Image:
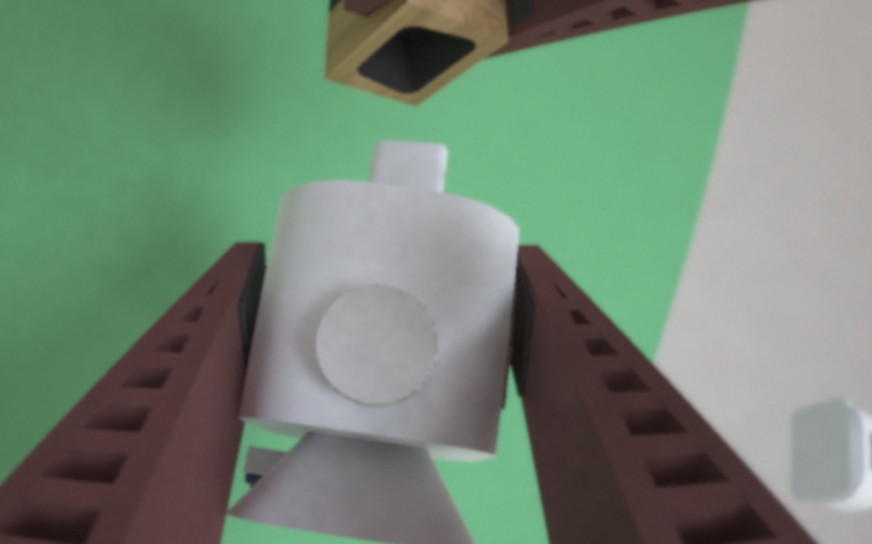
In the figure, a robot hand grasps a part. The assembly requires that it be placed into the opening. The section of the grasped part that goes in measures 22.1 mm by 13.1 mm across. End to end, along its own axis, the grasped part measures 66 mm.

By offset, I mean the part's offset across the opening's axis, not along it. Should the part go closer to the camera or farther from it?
Closer
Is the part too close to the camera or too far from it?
Too far
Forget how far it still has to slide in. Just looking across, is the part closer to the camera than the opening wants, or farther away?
farther away
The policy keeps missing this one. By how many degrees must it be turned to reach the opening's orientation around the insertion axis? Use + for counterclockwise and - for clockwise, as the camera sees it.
-31°
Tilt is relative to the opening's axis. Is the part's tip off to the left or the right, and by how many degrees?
The right, 8°
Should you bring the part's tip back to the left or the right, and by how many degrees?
The left, 8°
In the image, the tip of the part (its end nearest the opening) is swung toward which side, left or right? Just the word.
right
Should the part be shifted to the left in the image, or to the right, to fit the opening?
It should be shifted to the right.
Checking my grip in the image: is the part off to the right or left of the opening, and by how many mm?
Left, 1 mm
